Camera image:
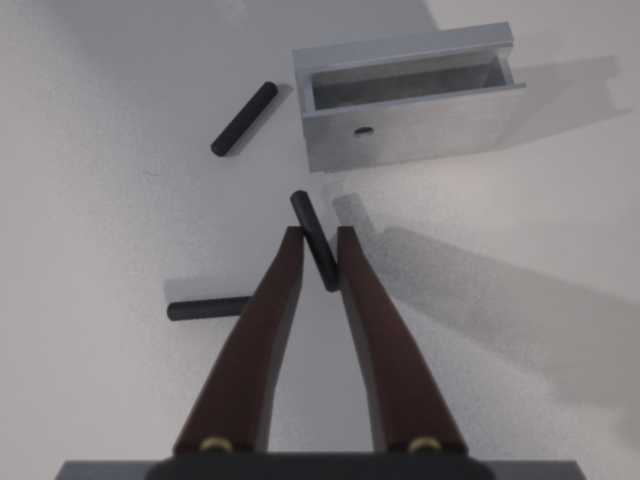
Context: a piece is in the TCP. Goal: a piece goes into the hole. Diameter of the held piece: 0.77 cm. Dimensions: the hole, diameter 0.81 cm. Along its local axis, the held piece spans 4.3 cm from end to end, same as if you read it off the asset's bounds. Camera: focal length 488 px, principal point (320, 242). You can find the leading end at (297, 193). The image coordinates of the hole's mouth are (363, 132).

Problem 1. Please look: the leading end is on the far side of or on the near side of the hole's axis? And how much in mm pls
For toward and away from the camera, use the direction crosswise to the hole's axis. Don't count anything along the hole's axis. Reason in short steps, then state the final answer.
Leading end at (297, 193), hole at (363, 132)
Gap along the axis ≈ 13.8 mm
Pushed straight in, it lands at (293, 163)
Its miss has a component of 19.2 px to the far side
Scale that way ≈ 1.25 px/mm
Offset = 19.2 / 1.25 = 15.4 mm
Final answer: Far side, 15.4 mm
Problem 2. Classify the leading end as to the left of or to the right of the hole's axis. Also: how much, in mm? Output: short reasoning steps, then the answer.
Leading end at (297, 193), hole at (363, 132)
Gap along the axis ≈ 13.8 mm
Pushed straight in, it lands at (293, 163)
Its miss has a component of 73.8 px left
Scale that way ≈ 2.5 px/mm
Offset = 73.8 / 2.5 = 29.5 mm
Final answer: Left, 29.5 mm
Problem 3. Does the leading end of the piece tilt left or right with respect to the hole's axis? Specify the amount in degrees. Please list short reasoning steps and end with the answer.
Leading end at (297, 193)
30 mm back along its center line: (324, 258)
If it were straight, that would be at (306, 263)
The difference has a component of 18.4 px right
At about 2.57 px/mm, that's 18.4 / 2.57 = 7.2 mm
Its tail end leans asin(7.2 / 30) = 14° that way, so its leading end points left
Final answer: Left, 14°
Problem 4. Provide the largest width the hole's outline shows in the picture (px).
21 px
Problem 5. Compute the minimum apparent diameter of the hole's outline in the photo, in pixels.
11 px
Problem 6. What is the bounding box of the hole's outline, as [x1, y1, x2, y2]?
[353, 126, 374, 138]
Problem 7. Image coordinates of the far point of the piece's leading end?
(298, 195)
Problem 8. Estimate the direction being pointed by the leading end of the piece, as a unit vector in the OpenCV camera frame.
[-0.36, -0.88, 0.31]
